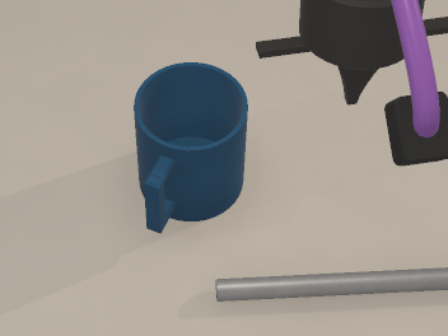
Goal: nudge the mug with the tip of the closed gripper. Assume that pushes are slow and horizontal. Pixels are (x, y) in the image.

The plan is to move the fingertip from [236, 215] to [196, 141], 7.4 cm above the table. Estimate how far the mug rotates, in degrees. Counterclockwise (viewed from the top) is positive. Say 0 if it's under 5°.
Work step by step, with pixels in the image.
In the image, it goes mostly up.
The center of mass is at [188, 153]. Projected to the push's height, it's at [187, 127].
The push's line passes through the center of mass.
Pushing up, through the center of mass, slides it with almost no turn.
Answer: 0
